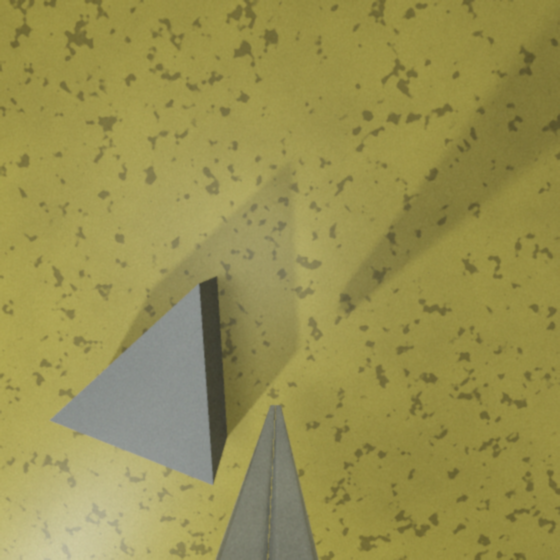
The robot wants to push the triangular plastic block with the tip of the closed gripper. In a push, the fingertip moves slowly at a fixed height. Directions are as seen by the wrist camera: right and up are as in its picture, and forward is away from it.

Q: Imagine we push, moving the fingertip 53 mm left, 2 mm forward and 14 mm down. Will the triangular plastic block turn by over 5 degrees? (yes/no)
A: yes

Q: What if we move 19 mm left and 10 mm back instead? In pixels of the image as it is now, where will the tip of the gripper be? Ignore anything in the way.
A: [223, 424]

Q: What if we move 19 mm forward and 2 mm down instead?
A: [276, 398]

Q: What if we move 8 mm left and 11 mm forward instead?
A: [258, 401]
